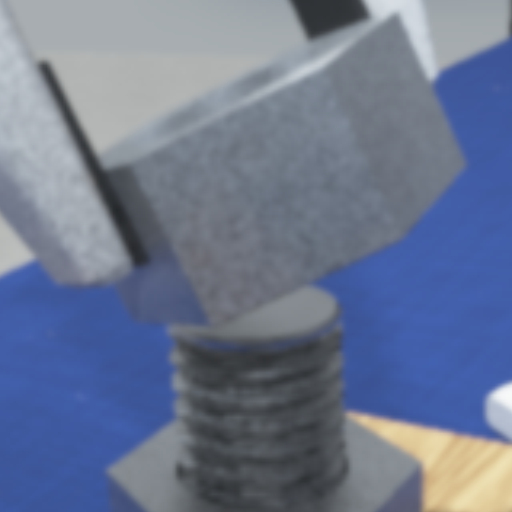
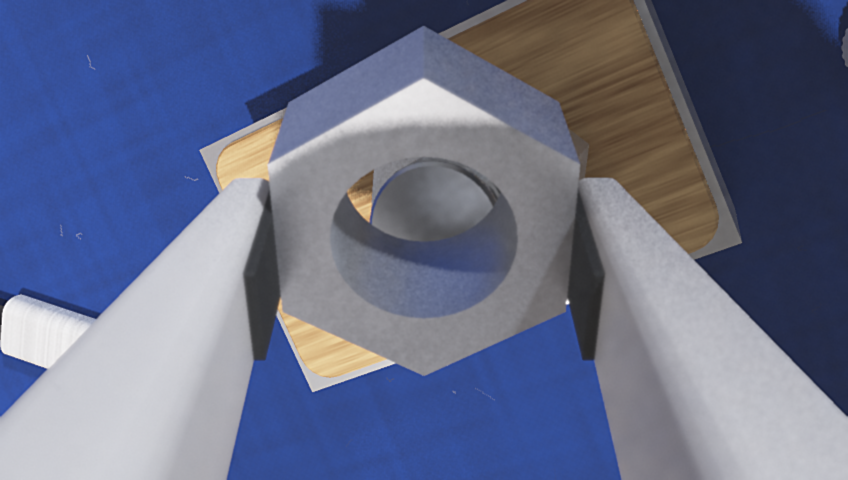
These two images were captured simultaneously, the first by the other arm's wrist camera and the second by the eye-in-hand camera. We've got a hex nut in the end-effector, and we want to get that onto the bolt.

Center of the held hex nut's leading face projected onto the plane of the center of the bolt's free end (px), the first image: [298, 335]
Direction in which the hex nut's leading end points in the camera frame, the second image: [0.00, -0.51, 0.86]
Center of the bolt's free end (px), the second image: [434, 231]
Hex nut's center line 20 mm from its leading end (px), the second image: [423, 240]
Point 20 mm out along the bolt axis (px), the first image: [247, 162]

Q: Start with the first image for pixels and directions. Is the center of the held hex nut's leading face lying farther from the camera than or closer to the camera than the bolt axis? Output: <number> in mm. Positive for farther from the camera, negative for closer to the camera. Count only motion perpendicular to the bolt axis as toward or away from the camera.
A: -11

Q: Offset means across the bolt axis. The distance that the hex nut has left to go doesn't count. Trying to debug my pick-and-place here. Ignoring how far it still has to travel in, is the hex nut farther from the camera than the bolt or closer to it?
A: Closer

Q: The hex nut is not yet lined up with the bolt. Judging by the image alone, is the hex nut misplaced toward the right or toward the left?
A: Toward the right

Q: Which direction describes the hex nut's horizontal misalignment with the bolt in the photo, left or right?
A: Right
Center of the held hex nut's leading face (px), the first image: [295, 248]
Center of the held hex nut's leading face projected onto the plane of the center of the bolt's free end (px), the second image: [444, 159]
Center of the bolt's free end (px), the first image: [254, 307]
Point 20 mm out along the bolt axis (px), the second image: [396, 262]
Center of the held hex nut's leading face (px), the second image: [423, 171]
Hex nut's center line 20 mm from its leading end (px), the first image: [224, 100]

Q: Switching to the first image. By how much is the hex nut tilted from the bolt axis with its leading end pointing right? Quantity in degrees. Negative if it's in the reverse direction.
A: 23

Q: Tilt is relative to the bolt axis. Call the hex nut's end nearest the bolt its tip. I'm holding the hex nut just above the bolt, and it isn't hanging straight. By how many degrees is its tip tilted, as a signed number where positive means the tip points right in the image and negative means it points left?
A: 23°
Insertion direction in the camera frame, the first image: [0.10, 0.93, 0.36]
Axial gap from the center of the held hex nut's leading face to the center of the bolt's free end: 12 mm

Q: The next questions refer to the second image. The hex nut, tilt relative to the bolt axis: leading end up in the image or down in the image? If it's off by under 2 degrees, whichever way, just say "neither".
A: Up

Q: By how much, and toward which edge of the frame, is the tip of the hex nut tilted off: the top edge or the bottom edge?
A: 17° toward the top edge
